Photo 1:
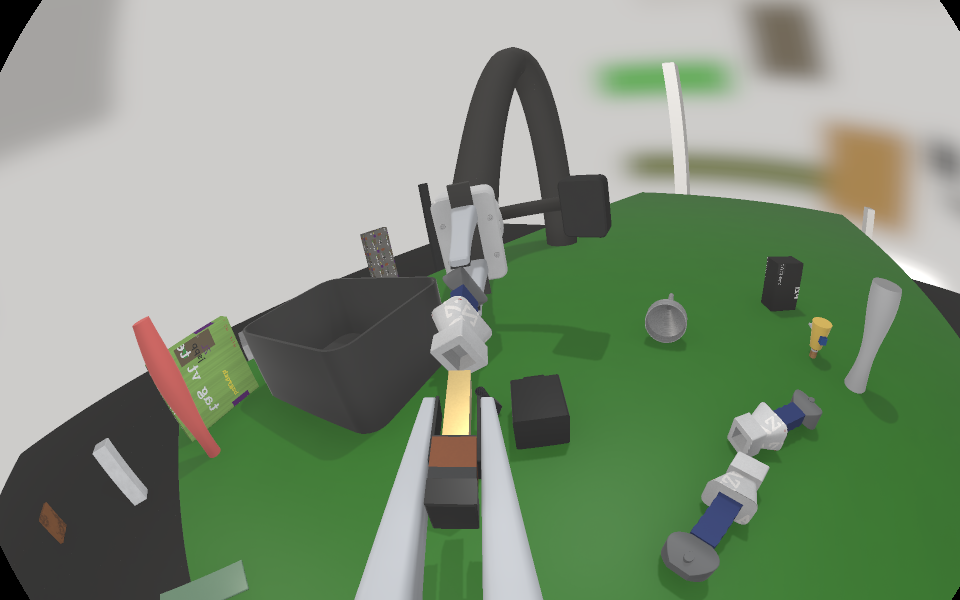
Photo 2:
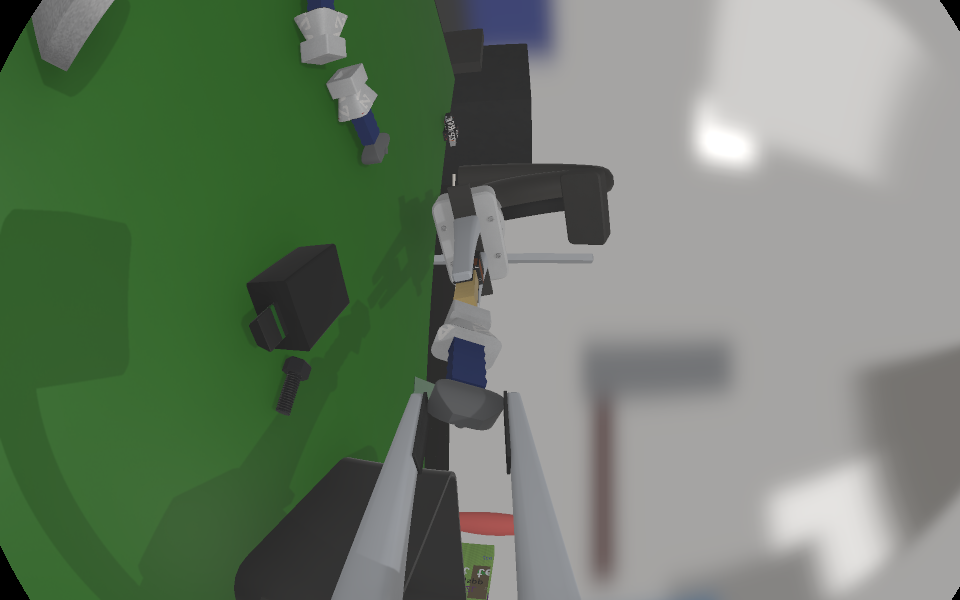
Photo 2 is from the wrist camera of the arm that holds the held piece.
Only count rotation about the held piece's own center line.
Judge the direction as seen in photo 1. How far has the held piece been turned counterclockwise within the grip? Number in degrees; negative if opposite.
24.0
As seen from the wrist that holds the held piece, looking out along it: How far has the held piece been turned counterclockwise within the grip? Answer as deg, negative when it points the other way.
-24.0
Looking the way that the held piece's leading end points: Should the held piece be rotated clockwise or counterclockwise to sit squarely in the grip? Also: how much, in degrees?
Counterclockwise, 24.0°
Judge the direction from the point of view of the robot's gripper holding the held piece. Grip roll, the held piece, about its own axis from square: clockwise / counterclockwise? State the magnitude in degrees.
Clockwise, 24.0°
